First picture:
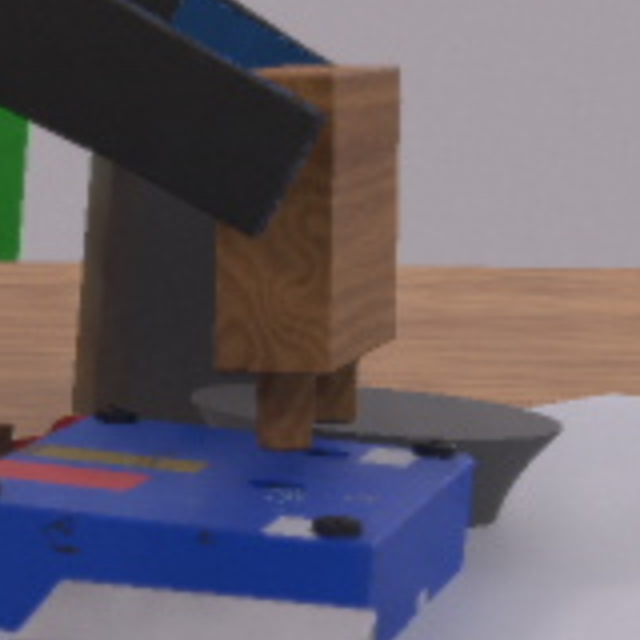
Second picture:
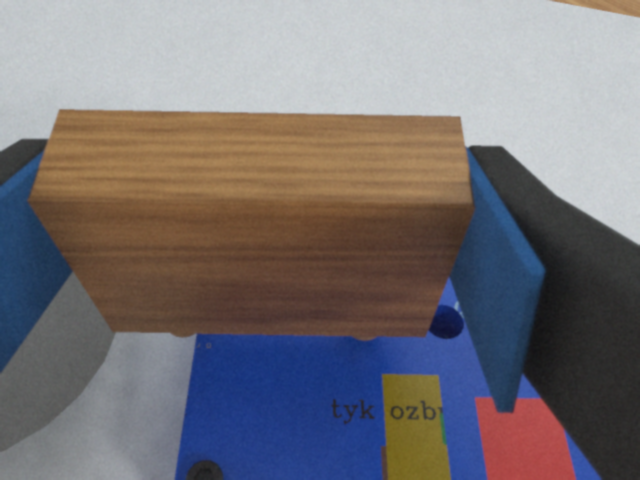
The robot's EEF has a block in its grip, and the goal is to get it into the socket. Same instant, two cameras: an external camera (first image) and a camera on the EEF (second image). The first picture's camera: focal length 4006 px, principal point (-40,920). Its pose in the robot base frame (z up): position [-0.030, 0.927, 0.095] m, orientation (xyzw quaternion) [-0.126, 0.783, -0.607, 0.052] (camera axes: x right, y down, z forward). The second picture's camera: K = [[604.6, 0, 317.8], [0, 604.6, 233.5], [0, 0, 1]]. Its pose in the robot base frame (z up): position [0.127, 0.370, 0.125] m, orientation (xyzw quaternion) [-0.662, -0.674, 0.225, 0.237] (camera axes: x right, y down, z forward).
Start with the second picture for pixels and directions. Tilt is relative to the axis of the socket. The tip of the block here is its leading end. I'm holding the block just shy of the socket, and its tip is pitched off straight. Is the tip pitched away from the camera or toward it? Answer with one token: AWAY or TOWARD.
AWAY
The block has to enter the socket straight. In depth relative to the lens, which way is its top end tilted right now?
Toward the lens
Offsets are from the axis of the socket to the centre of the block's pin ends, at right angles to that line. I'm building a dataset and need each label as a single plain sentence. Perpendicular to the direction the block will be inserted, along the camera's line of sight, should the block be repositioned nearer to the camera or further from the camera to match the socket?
It should be repositioned further from the camera.
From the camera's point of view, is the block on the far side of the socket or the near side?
The near side
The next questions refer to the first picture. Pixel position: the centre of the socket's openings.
(300,468)
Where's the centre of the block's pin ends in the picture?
(307,434)
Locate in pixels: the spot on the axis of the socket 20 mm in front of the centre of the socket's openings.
(314,323)
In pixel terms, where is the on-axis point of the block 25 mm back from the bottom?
(310,257)
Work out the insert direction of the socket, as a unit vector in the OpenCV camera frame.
[-0.07, 0.96, 0.26]
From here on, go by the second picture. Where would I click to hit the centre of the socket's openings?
(357,319)
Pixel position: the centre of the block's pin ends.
(274,322)
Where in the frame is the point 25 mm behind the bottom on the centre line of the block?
(267,257)
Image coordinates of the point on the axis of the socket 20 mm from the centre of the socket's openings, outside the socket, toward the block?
(365,263)
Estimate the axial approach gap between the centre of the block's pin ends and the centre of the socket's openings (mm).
2.4
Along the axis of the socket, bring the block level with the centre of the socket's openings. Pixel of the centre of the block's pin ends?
(275,328)
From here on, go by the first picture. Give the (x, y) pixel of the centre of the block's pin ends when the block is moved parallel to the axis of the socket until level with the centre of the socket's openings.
(305,451)
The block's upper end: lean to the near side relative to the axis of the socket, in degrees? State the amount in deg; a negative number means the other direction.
-1
